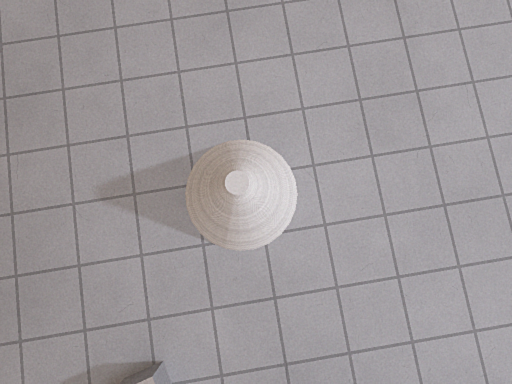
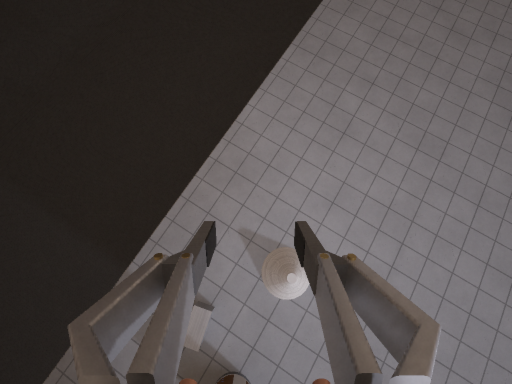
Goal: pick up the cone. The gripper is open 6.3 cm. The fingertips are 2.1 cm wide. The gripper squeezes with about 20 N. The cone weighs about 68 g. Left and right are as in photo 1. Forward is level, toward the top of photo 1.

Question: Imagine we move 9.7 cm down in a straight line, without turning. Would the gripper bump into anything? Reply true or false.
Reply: false
